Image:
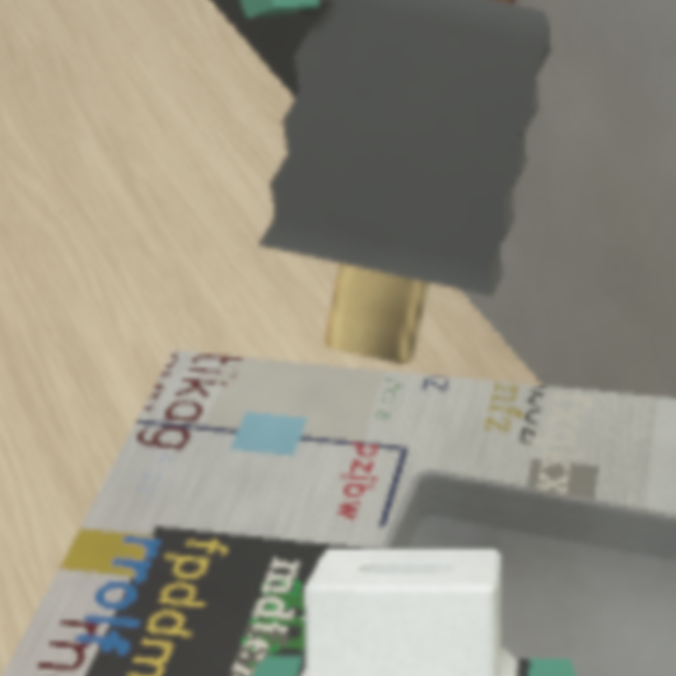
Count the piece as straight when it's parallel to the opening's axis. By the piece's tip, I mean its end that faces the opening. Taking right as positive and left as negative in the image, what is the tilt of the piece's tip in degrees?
-12°
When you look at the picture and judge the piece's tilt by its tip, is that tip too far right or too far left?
The tip is too far left.
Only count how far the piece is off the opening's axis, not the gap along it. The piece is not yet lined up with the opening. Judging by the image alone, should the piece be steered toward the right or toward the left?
Toward the right
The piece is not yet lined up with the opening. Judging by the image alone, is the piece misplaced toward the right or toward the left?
Toward the left
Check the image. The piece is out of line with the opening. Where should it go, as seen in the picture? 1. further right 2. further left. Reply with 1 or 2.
1
